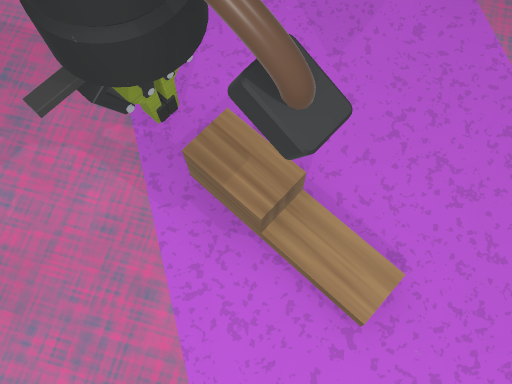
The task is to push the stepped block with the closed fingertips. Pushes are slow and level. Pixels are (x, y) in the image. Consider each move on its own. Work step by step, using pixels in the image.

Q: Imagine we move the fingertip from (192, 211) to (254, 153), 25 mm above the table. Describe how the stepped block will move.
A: Center of mass: (268, 196)
Looking along the push, its line passes 22 mm left of the center of mass.
Pushing on the left turns it clockwise.
Answer: It slides, and turns clockwise by about 30° (seen from above).

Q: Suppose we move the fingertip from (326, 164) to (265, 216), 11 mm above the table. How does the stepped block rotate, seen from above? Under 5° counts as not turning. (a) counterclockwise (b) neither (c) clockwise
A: Center of mass: (268, 196)
Looking along the push, its line passes 7 mm left of the center of mass.
Pushing on the left turns it clockwise.
Answer: c
